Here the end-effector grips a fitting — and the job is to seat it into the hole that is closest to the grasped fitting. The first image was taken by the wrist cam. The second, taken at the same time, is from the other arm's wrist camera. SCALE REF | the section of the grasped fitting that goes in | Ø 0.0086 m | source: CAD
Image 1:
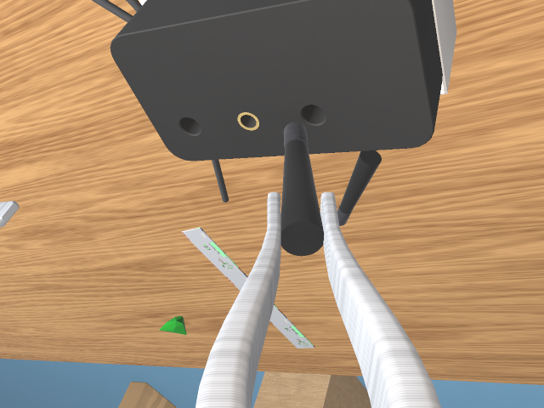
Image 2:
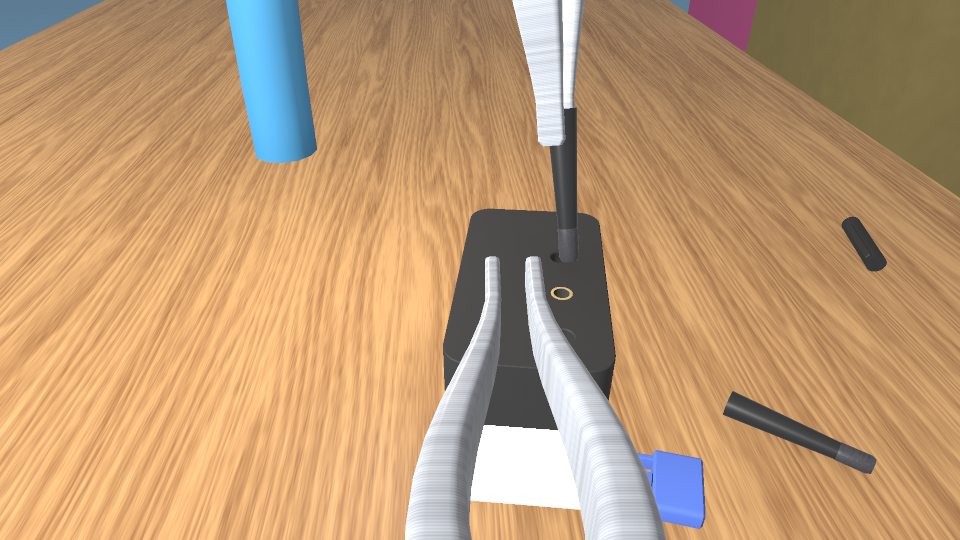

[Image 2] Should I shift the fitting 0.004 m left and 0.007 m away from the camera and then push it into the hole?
No. Tilt the fitting's rear end 8° right and 20° towards the camera, pivoting on its tip. Then make that move, and push it straight in.
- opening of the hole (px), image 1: (313, 115)
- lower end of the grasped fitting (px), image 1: (295, 129)
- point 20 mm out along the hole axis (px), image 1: (299, 151)
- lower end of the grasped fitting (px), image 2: (569, 260)
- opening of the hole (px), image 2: (560, 257)
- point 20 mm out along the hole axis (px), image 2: (564, 218)
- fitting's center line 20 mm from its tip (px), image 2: (566, 214)
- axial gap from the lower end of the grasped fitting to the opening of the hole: 0.003 m
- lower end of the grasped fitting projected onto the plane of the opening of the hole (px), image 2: (568, 266)
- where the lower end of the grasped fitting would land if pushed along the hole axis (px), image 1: (297, 124)
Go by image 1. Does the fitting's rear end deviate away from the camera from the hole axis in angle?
no
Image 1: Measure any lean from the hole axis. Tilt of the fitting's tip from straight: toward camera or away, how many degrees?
Away, 17°
